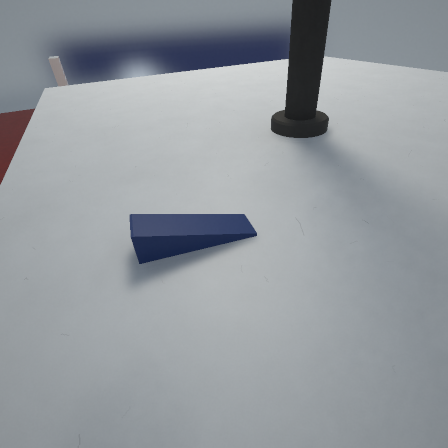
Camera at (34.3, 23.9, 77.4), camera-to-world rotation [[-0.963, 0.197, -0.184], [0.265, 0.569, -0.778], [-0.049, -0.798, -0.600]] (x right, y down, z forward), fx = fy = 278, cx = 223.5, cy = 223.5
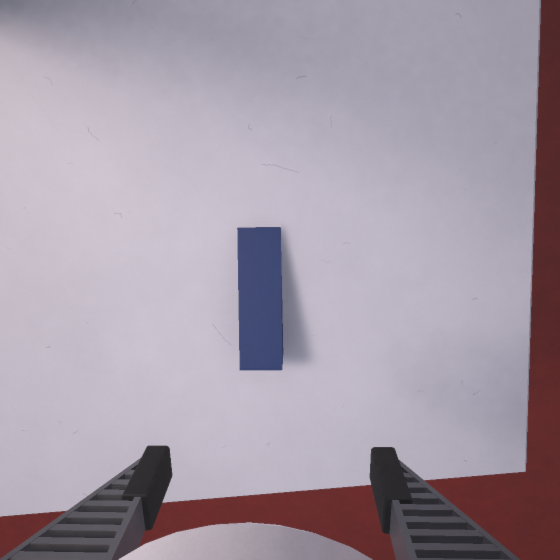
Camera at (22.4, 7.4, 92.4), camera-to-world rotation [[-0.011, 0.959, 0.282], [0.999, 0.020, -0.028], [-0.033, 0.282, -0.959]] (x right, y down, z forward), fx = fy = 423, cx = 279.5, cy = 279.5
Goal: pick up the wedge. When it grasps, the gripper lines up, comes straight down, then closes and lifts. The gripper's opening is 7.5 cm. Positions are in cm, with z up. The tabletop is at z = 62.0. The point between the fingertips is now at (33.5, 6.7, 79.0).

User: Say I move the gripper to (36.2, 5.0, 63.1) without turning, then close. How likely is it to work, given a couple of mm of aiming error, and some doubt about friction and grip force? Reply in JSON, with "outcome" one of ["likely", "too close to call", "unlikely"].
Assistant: {"outcome": "likely"}

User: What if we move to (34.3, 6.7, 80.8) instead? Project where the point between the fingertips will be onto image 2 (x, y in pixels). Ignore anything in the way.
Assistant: (267, 517)

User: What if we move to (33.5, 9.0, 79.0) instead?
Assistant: (332, 464)

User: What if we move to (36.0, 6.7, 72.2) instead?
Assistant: (276, 415)

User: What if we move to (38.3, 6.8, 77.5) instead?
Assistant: (274, 529)

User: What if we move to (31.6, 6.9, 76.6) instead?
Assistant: (279, 383)

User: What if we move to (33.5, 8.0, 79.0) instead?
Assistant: (306, 463)

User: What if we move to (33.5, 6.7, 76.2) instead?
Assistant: (273, 417)

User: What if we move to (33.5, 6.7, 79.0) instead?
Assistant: (269, 462)
